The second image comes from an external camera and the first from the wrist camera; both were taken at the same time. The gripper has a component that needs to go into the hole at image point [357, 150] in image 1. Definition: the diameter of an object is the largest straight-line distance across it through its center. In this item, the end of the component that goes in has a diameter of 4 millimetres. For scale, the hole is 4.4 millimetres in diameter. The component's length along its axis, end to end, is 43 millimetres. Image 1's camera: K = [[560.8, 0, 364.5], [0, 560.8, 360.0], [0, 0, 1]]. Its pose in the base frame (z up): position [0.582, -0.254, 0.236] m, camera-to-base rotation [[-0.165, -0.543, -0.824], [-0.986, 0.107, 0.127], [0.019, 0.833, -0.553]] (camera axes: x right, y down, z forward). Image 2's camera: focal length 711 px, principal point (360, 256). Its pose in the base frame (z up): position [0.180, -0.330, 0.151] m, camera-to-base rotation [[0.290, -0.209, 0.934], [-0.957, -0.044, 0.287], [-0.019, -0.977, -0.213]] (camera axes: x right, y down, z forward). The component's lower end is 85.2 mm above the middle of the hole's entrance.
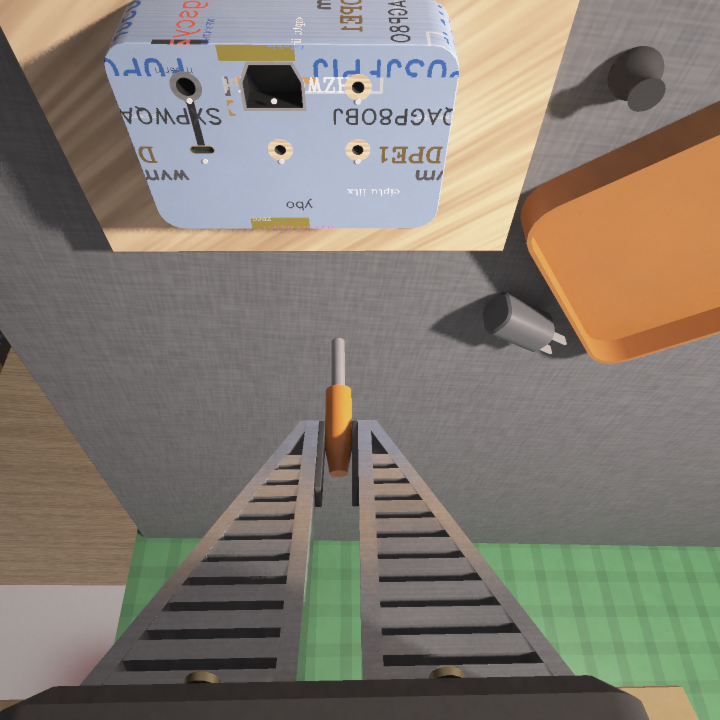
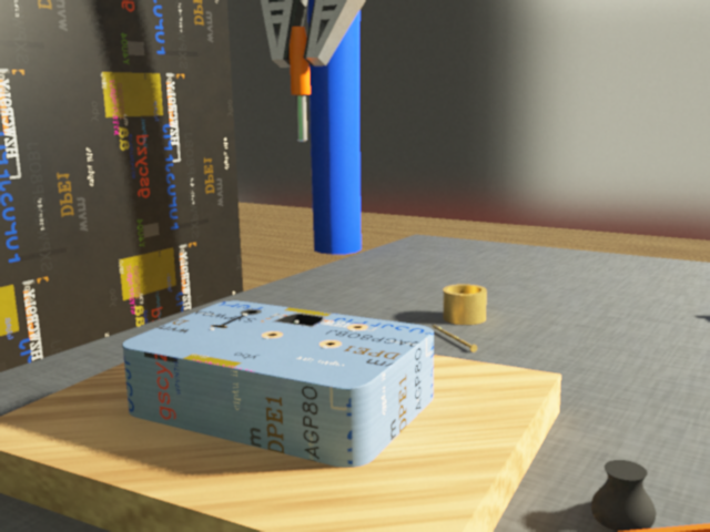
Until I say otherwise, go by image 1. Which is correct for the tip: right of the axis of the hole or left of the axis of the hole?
left

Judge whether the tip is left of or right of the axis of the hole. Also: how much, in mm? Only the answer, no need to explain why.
left, 7.0 mm
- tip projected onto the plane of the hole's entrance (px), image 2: (309, 345)
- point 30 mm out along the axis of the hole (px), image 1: (358, 203)
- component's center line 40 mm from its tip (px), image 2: (298, 35)
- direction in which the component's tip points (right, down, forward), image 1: [-0.03, -0.84, 0.54]
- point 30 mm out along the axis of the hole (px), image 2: (328, 275)

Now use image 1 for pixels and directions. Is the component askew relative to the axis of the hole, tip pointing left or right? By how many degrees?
left, 0.7 degrees
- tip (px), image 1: (338, 340)
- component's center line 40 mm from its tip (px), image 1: (338, 462)
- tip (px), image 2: (302, 141)

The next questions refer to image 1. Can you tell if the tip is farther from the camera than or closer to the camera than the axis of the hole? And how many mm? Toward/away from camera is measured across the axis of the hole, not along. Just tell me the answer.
farther, 5.6 mm
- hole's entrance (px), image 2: (330, 343)
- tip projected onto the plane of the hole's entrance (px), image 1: (339, 162)

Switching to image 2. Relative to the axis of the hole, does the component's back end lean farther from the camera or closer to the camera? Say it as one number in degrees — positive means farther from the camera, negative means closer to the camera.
-0.8
